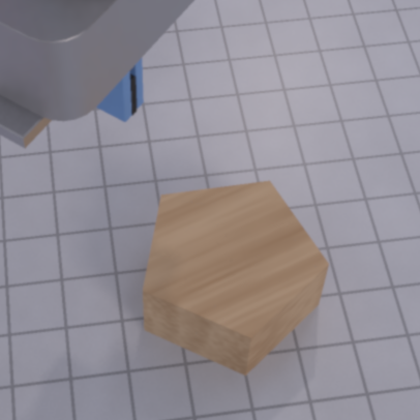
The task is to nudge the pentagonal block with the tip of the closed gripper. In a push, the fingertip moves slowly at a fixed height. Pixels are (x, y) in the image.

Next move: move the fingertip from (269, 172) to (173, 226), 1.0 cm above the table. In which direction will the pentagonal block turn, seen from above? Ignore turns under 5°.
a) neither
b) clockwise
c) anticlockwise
c
